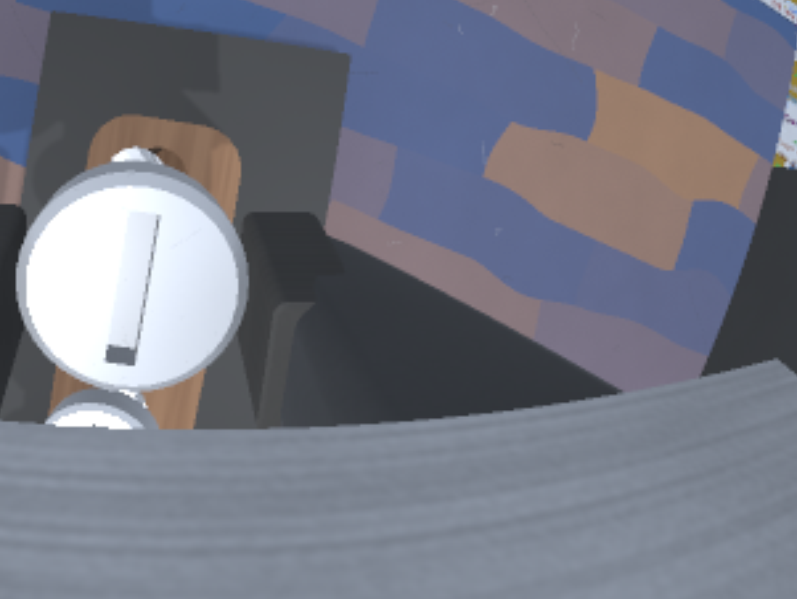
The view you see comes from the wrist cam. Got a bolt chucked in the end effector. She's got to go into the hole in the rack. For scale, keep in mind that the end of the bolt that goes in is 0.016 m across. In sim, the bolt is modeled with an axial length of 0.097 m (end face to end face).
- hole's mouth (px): (157, 177)
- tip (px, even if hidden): (135, 176)
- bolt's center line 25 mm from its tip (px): (135, 192)
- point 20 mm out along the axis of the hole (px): (149, 181)
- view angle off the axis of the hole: 7°
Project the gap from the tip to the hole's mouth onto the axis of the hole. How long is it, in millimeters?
Can't tell exactly from nearly end-on: probably 0 to 19 mm. A look from the side would help.
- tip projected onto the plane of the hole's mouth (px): (140, 174)
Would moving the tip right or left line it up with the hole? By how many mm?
right, 4.8 mm
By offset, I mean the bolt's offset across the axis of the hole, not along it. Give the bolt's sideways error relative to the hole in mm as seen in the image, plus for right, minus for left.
-4.8 mm
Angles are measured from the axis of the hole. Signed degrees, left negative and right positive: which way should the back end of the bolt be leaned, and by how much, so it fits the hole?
-7°
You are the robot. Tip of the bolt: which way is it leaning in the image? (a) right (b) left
b
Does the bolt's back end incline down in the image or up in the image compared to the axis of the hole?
down
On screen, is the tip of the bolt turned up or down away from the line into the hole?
up
